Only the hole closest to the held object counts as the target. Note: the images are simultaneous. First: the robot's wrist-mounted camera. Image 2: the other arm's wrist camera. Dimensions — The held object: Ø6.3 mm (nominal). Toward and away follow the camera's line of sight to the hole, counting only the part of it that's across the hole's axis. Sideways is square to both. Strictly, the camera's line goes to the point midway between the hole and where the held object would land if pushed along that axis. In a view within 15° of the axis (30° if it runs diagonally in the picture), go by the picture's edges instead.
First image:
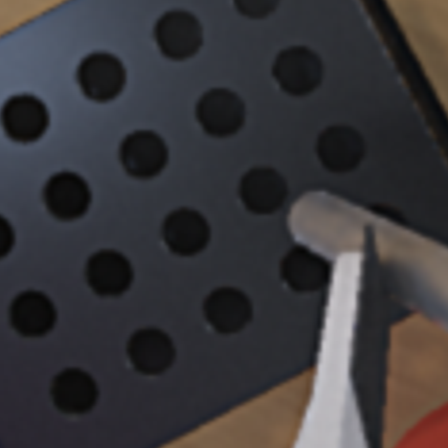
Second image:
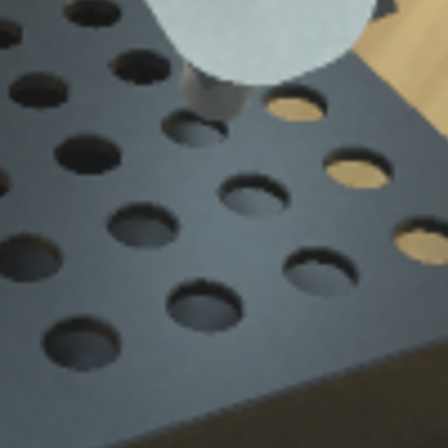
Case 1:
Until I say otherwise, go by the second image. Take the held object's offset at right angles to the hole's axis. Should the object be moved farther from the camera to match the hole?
Yes
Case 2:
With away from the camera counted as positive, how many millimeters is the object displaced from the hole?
-1.4 mm
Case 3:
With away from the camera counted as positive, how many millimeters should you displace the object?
1.4 mm
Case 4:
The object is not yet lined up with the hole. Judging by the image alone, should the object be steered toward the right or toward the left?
Toward the right
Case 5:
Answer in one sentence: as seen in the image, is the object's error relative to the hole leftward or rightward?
Its error is leftward.
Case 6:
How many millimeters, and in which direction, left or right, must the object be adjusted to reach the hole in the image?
1.1 mm, right
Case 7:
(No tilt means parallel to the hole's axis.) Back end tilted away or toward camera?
toward
